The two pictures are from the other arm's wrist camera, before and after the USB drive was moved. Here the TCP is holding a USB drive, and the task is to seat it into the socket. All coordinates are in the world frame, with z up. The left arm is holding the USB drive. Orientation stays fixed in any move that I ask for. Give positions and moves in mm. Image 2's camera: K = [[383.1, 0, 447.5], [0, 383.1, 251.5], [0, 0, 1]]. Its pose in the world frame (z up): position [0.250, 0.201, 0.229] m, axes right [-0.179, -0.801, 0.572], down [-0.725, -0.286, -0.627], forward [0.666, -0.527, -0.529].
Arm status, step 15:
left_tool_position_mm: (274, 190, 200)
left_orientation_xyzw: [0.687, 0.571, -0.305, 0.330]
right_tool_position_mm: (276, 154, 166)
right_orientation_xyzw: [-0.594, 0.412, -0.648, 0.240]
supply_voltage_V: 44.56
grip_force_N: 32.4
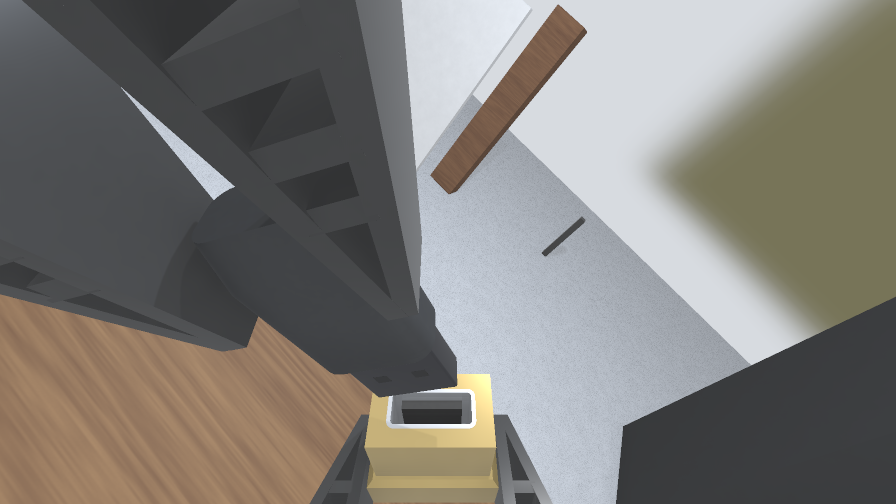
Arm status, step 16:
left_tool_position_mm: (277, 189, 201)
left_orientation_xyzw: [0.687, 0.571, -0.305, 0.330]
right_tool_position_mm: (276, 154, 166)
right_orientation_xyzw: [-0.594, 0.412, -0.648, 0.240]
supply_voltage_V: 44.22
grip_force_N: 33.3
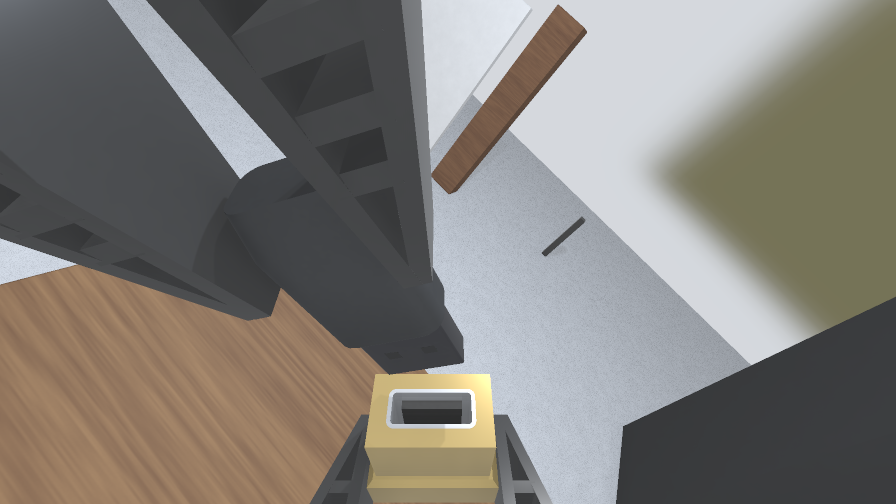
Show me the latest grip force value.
33.3 N
